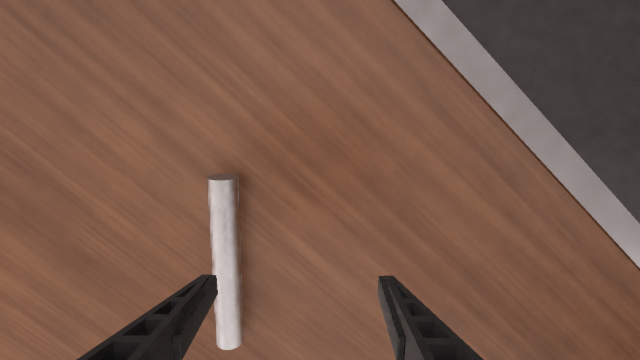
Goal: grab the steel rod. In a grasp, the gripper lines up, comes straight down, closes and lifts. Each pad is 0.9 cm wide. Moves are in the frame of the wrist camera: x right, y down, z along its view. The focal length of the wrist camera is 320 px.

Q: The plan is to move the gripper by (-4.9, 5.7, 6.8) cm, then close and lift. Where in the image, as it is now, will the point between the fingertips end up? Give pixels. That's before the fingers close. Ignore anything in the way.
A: (227, 339)

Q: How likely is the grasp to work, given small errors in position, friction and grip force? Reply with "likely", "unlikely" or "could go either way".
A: could go either way
